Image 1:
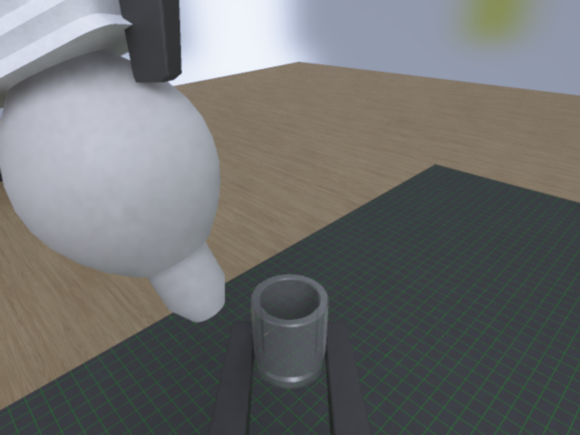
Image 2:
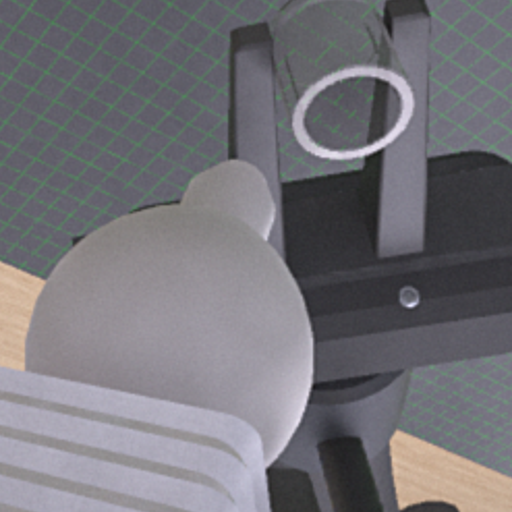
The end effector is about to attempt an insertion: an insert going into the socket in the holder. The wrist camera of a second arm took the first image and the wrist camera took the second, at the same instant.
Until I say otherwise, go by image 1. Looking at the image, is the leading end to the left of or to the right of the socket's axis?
left

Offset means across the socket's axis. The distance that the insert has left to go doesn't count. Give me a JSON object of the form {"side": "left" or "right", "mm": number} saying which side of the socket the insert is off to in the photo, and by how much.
{"side": "left", "mm": 22}

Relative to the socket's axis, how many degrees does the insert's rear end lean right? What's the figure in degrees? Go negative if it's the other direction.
-22

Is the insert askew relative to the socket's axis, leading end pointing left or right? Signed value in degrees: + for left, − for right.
-22

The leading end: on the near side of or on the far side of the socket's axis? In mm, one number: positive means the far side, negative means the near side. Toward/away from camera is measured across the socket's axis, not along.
-5

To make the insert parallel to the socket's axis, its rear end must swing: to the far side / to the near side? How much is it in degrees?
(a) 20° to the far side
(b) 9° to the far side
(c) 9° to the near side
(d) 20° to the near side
c

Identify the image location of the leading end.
(207, 308)

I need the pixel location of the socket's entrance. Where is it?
(289, 297)

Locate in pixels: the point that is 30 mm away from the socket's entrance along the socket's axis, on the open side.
(289, 201)

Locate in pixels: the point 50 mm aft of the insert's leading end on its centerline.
(95, 128)

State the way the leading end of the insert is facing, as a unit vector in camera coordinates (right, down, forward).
[0.40, 0.84, 0.38]

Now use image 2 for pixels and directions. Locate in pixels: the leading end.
(239, 181)

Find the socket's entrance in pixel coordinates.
(352, 115)

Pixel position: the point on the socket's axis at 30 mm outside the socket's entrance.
(399, 243)

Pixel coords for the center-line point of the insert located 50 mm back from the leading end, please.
(146, 405)

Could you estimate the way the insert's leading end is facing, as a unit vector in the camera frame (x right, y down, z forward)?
[0.36, -0.64, 0.68]

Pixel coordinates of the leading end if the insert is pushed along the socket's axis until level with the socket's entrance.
(237, 168)

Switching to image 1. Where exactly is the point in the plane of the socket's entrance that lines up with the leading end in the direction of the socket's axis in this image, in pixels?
(209, 318)

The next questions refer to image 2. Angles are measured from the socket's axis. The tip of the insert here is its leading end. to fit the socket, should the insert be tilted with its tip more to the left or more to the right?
left

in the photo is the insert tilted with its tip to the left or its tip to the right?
right
